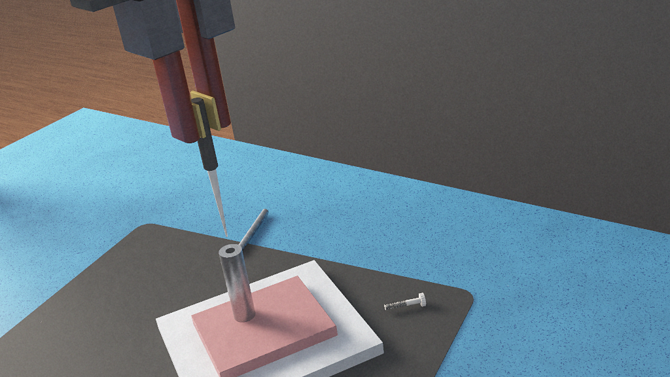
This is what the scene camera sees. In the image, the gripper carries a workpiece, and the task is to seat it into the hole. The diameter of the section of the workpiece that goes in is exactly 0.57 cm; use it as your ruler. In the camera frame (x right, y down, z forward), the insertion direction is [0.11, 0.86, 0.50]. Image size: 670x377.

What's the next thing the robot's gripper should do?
It's lined up and straight, so guide it straight in.
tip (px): (226, 236)
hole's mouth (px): (230, 250)
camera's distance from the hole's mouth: 49.6 cm
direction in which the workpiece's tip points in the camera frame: [0.11, 0.85, 0.51]
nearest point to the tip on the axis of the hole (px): (227, 236)
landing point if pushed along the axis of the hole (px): (230, 250)
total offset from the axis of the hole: 0.1 mm
